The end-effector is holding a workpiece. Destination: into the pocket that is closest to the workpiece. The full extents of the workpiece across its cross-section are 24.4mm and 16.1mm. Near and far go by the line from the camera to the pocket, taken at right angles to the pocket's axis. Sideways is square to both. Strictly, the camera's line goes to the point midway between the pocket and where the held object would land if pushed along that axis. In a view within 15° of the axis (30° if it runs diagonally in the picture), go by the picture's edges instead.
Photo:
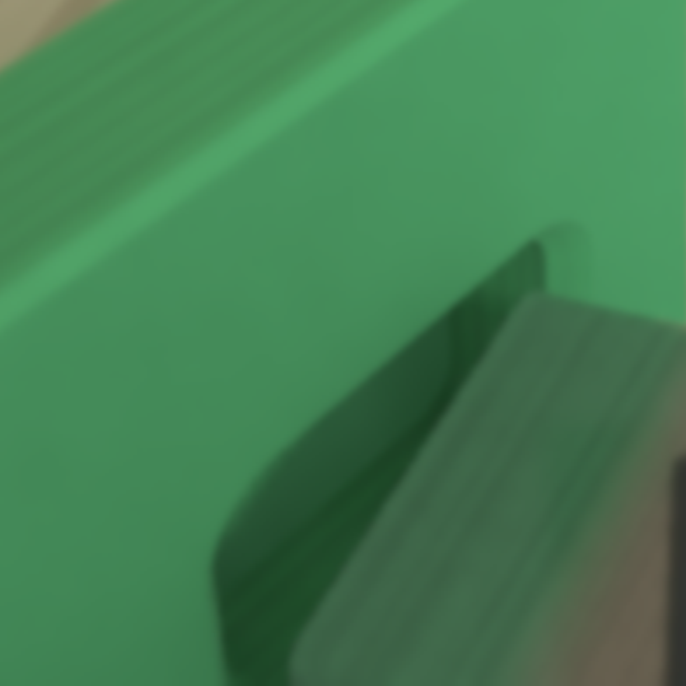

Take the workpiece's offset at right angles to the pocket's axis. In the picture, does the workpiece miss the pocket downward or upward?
It misses downward in the picture.
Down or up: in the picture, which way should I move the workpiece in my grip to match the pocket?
up
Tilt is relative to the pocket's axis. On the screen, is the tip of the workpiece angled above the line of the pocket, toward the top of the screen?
No
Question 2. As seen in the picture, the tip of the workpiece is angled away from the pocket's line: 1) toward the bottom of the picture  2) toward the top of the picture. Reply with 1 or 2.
1
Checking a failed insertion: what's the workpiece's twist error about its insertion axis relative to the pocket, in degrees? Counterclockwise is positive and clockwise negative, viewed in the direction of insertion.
15°
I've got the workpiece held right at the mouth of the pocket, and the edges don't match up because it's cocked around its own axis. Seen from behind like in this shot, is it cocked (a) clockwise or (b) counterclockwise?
b
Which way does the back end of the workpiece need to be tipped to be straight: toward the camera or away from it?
The back end needs to be tipped away from the camera.
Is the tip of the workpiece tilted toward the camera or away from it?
away
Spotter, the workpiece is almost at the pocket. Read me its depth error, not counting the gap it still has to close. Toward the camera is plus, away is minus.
+5 mm
